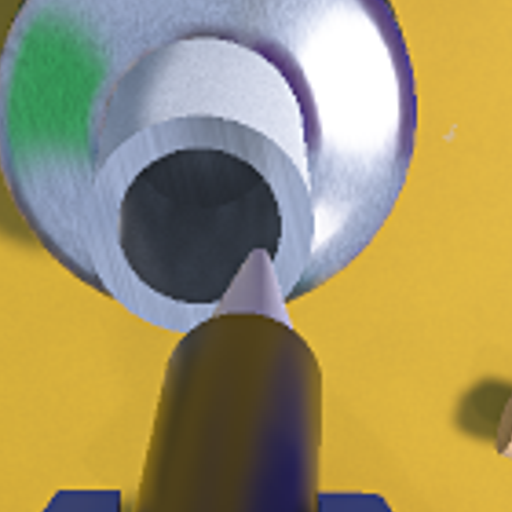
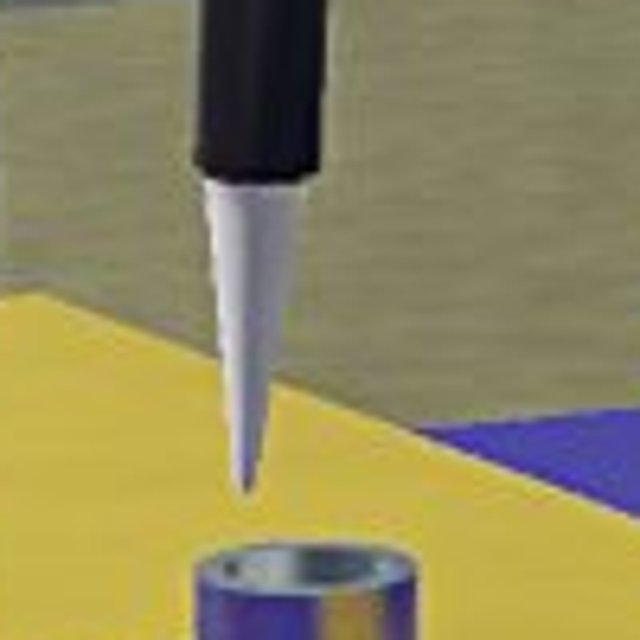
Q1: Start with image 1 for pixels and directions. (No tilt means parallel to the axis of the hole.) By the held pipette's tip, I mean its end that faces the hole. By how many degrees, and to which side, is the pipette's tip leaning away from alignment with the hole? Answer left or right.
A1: 3 degrees, right
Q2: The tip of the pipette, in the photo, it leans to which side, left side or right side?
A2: right
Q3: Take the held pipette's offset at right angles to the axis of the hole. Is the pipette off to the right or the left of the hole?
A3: It's off to the right.
